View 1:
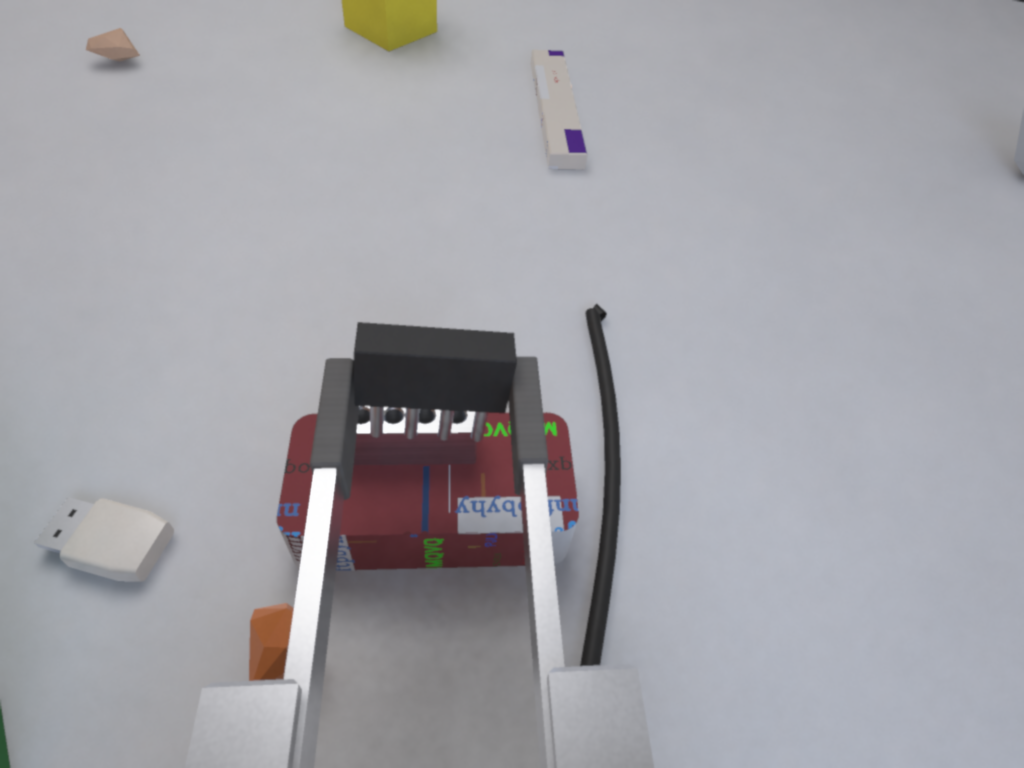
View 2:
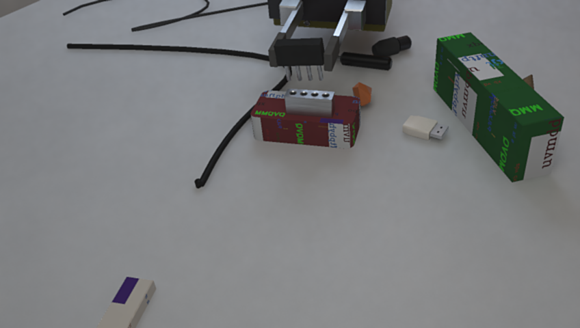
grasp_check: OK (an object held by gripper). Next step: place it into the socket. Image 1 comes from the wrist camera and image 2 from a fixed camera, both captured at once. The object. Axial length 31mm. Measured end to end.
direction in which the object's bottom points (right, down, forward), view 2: [0.18, 0.75, 0.64]
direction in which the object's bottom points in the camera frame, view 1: [-0.15, 0.67, 0.73]
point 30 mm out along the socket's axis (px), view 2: [306, 56]
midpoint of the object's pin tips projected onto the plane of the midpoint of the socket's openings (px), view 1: [428, 447]

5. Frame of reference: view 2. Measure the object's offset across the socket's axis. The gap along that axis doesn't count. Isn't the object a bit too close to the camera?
No

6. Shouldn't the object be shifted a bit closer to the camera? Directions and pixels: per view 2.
Yes
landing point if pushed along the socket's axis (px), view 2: [305, 86]

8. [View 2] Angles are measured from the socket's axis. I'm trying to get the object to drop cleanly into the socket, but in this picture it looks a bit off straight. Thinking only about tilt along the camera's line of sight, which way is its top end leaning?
Toward the camera

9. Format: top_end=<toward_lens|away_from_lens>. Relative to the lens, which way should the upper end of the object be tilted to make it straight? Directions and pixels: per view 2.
top_end=away_from_lens
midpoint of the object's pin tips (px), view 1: [427, 434]
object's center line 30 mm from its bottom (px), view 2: [298, 43]
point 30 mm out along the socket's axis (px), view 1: [403, 336]
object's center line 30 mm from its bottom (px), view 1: [436, 345]
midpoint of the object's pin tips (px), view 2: [305, 79]
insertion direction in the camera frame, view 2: [0.08, 0.79, 0.61]
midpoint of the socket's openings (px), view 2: [309, 94]
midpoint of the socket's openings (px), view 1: [409, 415]
